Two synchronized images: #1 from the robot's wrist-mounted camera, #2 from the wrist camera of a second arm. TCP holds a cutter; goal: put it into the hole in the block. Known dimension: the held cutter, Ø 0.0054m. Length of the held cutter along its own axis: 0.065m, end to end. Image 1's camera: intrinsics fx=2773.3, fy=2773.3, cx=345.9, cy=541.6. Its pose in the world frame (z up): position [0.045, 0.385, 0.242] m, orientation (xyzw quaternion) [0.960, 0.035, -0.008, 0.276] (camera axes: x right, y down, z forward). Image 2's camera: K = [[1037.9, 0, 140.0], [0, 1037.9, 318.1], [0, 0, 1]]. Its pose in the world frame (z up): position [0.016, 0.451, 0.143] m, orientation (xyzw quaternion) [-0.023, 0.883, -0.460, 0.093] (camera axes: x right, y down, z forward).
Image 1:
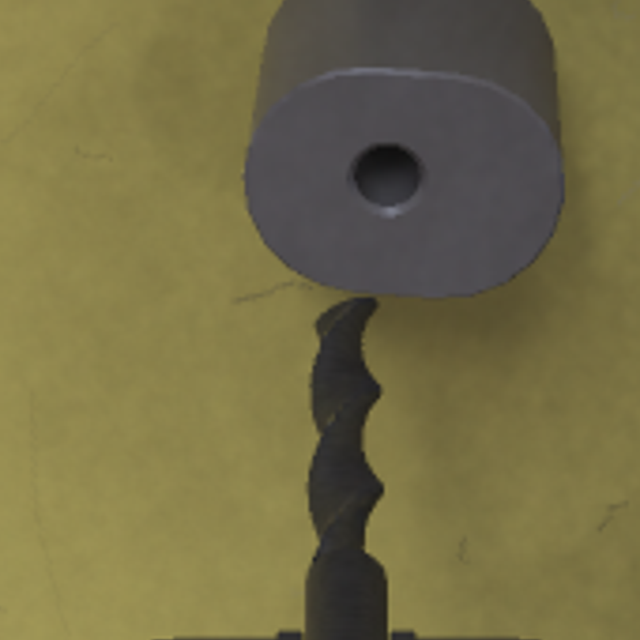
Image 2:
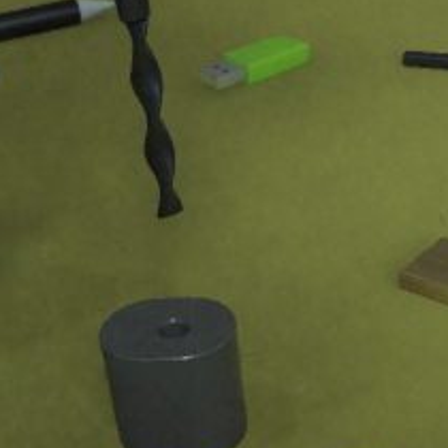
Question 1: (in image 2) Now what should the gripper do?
Shift the cutter 0.3 cm to the left and 0.1 cm further from the camera. Then push it straight in.
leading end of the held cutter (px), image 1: (346, 315)
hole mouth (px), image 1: (387, 179)
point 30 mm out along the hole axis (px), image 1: (378, 345)
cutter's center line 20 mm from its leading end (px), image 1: (346, 451)
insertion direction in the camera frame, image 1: [0.03, -0.53, 0.85]
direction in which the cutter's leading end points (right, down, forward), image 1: [0.00, -0.55, 0.83]
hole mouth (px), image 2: (174, 328)
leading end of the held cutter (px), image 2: (170, 213)
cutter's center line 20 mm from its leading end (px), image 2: (151, 110)
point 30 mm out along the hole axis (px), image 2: (153, 193)
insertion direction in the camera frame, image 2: [0.14, 0.82, 0.56]
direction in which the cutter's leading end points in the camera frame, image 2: [0.17, 0.83, 0.53]
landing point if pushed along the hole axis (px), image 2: (187, 328)
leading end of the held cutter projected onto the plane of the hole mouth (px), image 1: (356, 174)
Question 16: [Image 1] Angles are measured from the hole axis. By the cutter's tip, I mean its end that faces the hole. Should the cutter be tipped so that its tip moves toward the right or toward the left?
Its tip should move toward the right.
